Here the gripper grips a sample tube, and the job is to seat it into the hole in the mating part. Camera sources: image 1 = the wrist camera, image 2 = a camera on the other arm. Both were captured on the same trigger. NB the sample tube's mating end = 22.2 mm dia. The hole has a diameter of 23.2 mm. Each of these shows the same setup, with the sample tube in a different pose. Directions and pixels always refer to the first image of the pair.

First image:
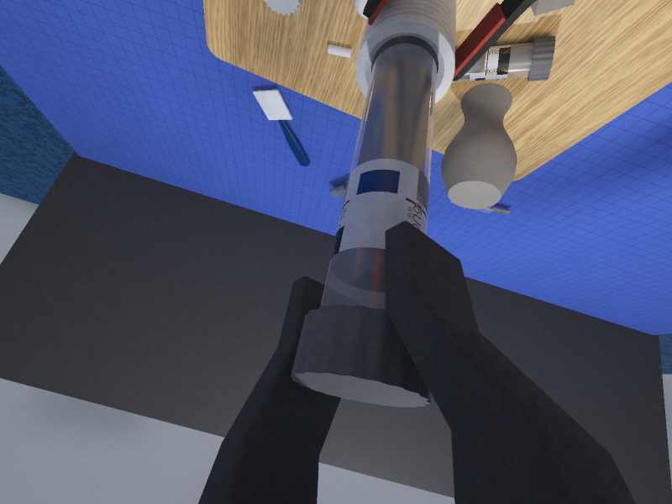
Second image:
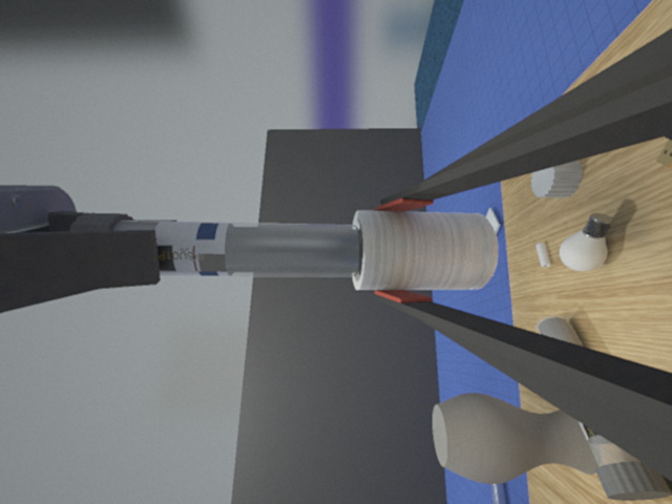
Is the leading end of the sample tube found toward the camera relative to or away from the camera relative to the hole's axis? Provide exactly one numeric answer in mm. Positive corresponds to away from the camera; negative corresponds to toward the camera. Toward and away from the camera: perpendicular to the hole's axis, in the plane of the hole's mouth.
0
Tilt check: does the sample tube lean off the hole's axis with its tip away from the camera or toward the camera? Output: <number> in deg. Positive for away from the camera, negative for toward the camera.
0
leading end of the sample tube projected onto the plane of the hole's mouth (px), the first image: (404, 74)

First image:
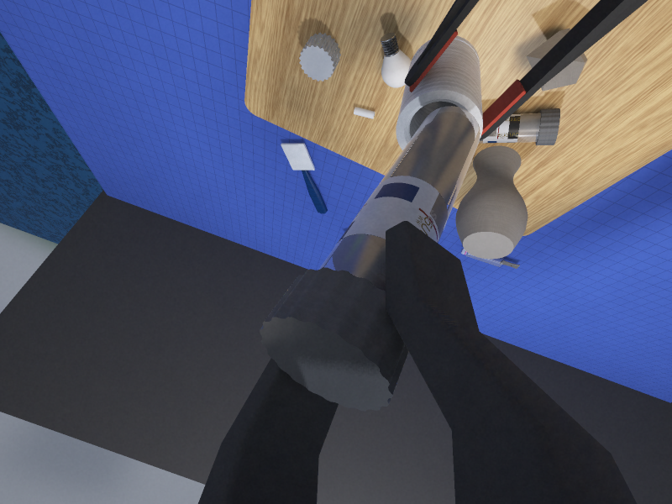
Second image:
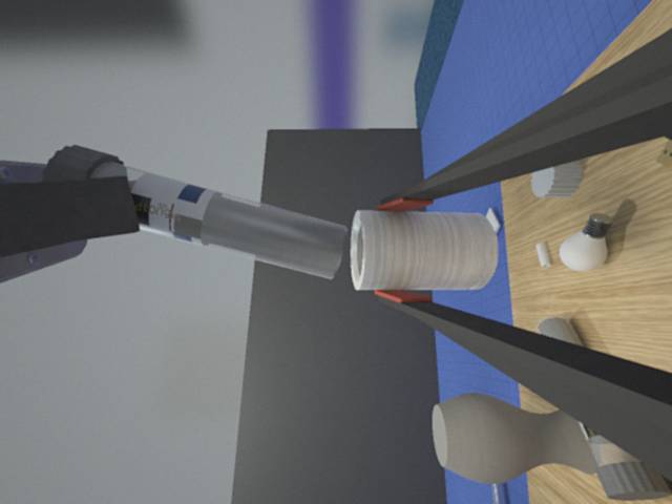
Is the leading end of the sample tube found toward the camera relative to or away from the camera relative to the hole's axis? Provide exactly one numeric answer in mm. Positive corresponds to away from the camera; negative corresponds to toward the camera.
-3
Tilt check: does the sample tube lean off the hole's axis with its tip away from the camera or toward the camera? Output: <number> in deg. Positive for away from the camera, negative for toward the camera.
9
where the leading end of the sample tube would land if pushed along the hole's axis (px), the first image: (450, 123)

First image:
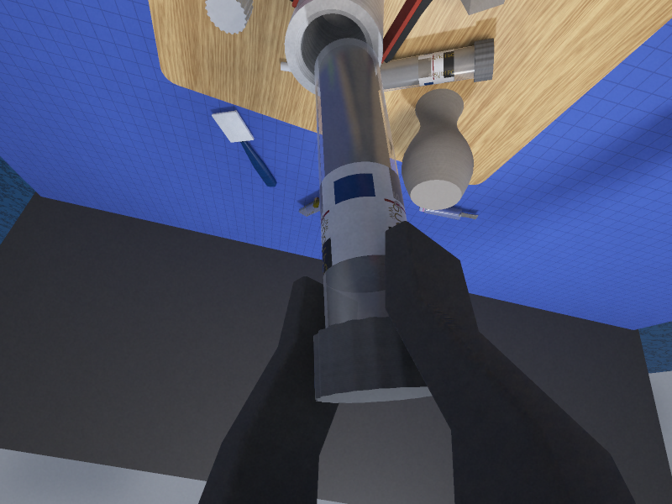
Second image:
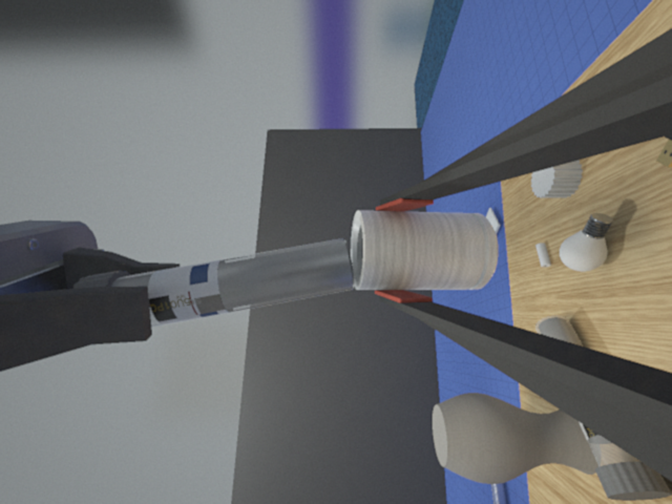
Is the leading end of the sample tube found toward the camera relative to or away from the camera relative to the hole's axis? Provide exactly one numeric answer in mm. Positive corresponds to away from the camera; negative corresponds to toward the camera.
2
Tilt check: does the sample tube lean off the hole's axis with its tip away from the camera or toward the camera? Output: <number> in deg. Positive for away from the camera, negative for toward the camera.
-6
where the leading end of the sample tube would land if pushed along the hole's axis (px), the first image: (347, 63)
